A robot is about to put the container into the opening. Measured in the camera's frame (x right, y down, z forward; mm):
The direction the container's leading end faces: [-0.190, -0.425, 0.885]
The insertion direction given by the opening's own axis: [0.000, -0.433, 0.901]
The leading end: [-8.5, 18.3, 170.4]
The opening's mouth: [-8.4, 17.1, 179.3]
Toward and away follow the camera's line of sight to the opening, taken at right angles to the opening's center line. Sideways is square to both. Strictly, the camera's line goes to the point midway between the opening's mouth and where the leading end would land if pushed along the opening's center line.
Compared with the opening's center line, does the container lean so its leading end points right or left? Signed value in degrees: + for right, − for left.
-11

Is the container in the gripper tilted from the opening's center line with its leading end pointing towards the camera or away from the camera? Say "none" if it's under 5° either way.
none

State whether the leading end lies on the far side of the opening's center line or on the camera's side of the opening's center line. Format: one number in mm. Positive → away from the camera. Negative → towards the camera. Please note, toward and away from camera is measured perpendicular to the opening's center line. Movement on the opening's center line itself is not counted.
-2.8
